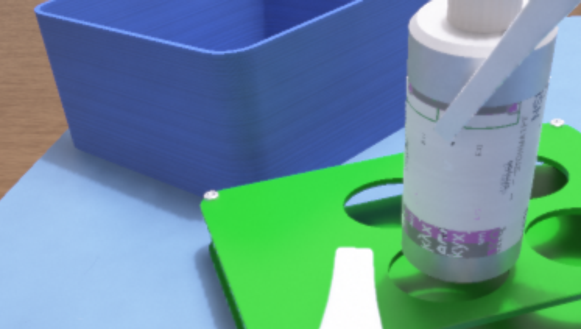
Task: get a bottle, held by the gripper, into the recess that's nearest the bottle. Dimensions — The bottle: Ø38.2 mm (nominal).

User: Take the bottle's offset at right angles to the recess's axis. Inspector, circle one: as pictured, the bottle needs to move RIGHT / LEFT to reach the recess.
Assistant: Left
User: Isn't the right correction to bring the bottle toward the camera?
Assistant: Yes
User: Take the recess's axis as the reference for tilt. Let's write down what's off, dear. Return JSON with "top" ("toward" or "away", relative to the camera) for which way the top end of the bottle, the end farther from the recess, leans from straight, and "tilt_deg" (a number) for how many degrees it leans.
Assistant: {"top": "toward", "tilt_deg": 6}
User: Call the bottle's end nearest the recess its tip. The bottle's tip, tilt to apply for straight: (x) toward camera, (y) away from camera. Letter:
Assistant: x
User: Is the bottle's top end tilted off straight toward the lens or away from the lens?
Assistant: Toward the lens, 6 degrees.
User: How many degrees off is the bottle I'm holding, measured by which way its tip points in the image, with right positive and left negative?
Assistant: -3°
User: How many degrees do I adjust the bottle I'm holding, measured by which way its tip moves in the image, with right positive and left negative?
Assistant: 3°
